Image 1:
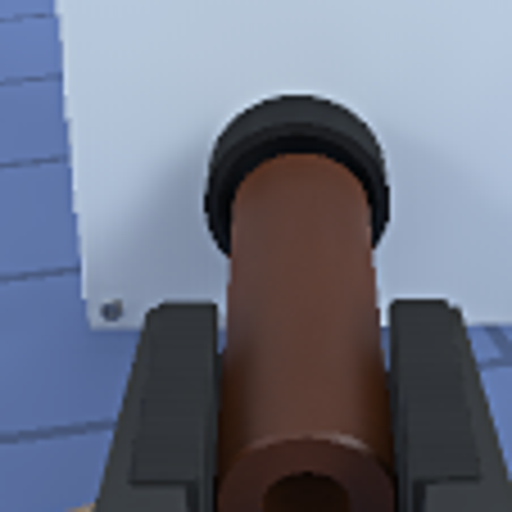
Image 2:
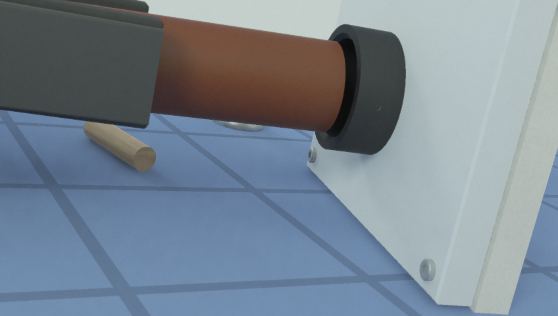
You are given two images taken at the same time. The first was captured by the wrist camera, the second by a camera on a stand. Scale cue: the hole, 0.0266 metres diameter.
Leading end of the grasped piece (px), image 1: (300, 213)
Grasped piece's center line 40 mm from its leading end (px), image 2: (178, 67)
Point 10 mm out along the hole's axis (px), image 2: (299, 81)
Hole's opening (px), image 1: (297, 207)
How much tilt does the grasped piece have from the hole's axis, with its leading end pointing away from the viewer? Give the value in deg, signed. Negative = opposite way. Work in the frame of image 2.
0
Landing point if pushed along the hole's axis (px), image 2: (335, 88)
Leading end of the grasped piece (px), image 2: (327, 86)
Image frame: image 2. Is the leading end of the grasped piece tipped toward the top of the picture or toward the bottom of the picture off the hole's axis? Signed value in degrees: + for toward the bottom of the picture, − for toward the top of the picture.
-1
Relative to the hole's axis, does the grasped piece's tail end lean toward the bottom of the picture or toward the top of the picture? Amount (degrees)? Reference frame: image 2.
Down, 1°
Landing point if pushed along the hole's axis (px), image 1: (300, 207)
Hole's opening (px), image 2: (334, 87)
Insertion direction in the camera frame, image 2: [0.95, 0.11, 0.29]
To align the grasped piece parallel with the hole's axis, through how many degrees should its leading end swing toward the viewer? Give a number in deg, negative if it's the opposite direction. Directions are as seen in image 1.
-1
